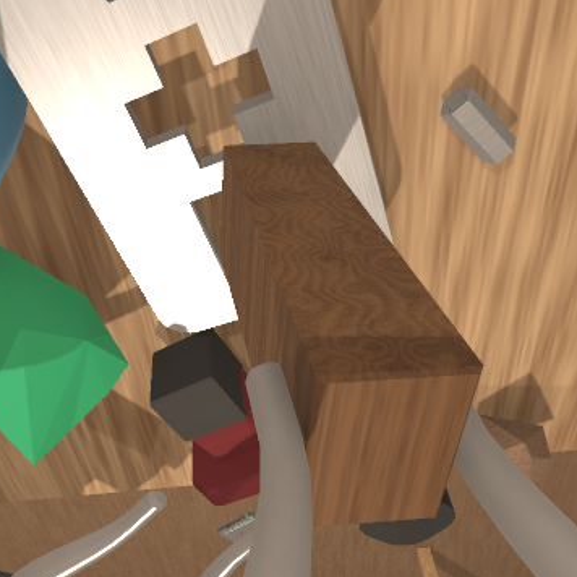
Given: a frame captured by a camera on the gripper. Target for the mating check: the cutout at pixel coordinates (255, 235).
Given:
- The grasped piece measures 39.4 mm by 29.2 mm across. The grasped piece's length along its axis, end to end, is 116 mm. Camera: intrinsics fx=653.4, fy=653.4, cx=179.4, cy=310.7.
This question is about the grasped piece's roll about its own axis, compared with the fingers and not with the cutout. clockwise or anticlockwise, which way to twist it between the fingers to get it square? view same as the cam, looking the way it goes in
clockwise
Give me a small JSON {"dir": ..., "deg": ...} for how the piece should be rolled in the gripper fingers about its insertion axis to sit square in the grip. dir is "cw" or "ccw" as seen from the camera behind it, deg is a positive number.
{"dir": "cw", "deg": 8}
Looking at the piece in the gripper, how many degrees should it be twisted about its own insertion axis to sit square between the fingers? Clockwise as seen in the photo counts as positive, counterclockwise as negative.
8°
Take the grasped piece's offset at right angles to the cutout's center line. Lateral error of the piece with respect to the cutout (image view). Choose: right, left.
Right
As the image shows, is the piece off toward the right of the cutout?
Yes
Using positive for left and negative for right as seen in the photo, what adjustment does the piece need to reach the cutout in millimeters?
+5 mm
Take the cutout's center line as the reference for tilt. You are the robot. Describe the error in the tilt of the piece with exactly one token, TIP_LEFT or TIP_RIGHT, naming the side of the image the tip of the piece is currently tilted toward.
TIP_LEFT
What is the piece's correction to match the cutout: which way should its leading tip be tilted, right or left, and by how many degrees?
Right, 7 degrees
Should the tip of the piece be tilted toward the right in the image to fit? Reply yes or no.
yes
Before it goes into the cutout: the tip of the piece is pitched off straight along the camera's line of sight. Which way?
Away from the lens
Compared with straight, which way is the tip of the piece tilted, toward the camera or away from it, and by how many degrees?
Away from the camera, 6°
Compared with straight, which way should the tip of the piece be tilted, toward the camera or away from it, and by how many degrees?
Toward the camera, 6°
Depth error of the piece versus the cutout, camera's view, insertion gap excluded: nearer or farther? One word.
nearer
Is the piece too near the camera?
Yes
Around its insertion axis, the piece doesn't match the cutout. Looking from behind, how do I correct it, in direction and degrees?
Counter-clockwise by 23°
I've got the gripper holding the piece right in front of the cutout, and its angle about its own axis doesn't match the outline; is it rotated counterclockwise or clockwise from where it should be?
It's rotated 23° clockwise from where it should be.
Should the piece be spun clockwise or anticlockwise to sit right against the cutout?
anticlockwise
